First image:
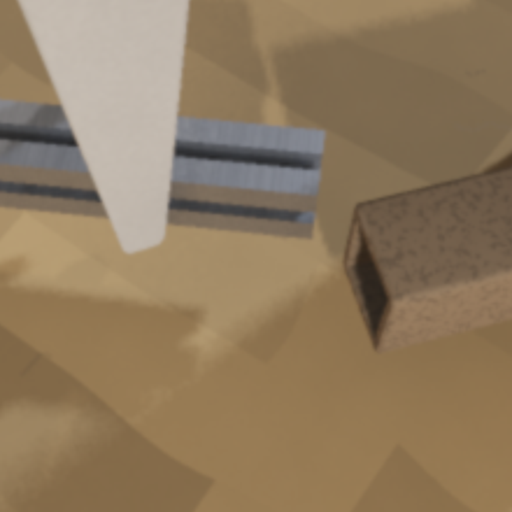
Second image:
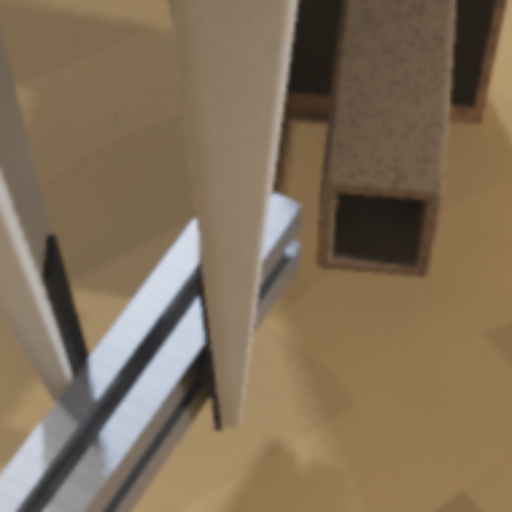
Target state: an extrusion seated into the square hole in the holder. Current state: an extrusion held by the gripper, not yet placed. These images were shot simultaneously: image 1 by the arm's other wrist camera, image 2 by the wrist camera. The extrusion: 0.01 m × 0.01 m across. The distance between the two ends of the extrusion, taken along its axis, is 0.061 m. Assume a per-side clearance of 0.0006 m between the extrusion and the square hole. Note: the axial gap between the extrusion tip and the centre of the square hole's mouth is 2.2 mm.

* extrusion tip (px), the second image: [265, 221]
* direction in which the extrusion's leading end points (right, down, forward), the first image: [0.99, 0.11, -0.06]
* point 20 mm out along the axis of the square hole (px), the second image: [365, 362]
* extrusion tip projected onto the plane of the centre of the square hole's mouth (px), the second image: [267, 208]

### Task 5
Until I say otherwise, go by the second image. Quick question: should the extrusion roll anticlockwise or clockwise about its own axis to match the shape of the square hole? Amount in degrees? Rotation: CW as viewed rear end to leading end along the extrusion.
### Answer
clockwise, 1°

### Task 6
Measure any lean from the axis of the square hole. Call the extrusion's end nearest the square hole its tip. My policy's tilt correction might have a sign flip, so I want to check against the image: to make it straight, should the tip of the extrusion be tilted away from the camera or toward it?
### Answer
The tip should be tilted away from the camera.
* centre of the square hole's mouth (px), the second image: [377, 232]

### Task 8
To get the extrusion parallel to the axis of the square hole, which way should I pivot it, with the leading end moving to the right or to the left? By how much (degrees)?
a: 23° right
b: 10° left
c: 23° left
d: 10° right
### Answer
c

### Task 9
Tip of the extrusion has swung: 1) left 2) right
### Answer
2
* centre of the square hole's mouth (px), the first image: [365, 281]

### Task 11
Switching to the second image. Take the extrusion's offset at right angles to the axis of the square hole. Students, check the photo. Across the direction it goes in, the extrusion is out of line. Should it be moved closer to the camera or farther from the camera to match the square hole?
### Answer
Farther

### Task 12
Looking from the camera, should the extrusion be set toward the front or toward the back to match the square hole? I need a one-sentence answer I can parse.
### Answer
It should be set toward the back.
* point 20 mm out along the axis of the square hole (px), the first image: [215, 319]
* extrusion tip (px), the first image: [318, 186]

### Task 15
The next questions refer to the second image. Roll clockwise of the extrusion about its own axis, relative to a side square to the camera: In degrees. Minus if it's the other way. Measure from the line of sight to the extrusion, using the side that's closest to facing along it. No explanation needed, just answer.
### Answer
-27
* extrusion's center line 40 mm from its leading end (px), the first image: [20, 156]
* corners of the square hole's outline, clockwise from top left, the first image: [357, 222], [386, 298], [373, 338], [346, 267]
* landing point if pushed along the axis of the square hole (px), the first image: [334, 182]
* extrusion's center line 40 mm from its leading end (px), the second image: [88, 467]

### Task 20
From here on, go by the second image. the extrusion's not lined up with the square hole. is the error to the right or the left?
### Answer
to the left
